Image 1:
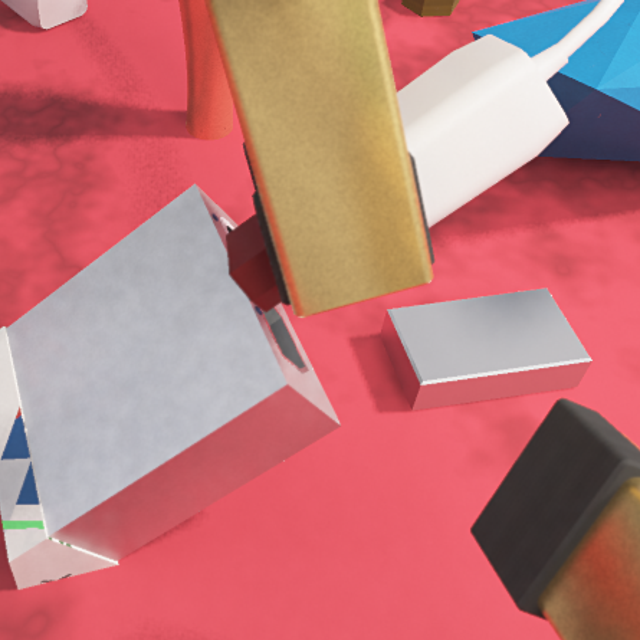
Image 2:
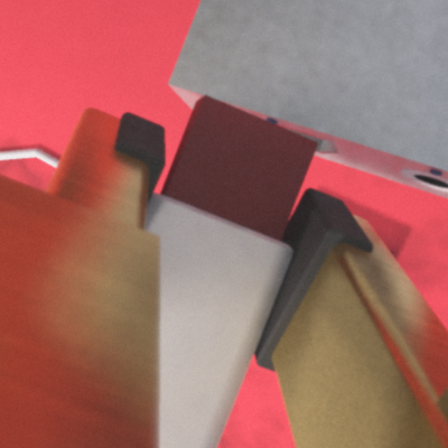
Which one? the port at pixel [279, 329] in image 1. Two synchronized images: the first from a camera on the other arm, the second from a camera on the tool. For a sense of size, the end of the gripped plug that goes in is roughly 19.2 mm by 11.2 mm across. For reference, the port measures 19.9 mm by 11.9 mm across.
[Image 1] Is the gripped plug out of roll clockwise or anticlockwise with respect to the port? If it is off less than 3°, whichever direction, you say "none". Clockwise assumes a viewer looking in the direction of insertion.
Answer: clockwise
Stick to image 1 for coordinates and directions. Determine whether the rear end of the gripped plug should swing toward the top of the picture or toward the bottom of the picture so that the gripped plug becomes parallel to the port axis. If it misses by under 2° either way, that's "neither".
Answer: neither
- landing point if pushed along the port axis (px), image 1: (229, 286)
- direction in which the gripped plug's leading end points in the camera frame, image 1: [-0.77, 0.54, 0.34]
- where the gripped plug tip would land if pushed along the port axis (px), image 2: (260, 101)
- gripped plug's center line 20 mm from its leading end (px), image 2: (207, 239)
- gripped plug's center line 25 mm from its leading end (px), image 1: (360, 194)
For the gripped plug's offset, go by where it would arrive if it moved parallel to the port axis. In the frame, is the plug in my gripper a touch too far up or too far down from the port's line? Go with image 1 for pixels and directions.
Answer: up
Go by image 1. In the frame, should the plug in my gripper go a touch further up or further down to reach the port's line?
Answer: down
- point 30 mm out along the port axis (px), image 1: (409, 243)
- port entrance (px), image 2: (280, 132)
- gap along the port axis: 3.5 mm
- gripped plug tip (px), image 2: (252, 122)
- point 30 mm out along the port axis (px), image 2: (221, 283)
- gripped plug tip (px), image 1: (244, 276)
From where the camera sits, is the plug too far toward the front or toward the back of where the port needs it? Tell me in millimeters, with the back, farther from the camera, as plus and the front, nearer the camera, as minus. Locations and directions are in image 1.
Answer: -15.2 mm
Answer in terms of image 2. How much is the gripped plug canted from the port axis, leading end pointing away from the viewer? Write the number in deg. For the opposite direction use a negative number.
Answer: 0
